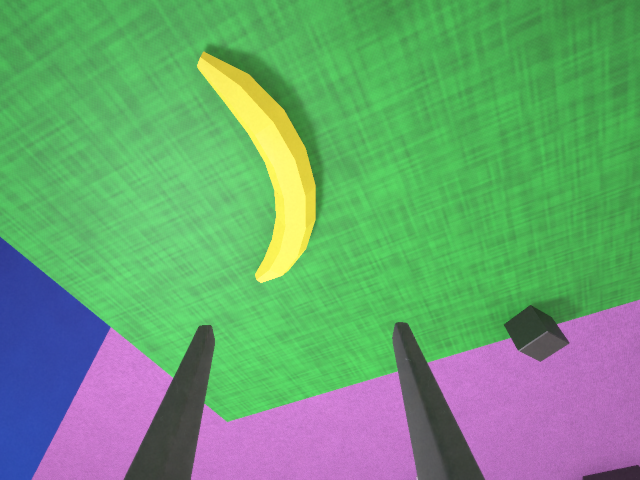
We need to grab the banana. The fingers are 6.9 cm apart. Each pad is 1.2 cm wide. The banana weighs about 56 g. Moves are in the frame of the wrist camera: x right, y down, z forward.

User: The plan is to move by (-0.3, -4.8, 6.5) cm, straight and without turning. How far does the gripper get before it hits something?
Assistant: All the way

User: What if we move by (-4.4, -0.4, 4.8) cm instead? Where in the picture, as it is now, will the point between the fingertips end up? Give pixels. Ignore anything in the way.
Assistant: (221, 301)

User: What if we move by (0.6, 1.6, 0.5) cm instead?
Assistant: (321, 368)

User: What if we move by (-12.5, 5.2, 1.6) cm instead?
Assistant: (13, 446)

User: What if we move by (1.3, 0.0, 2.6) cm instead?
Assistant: (334, 318)
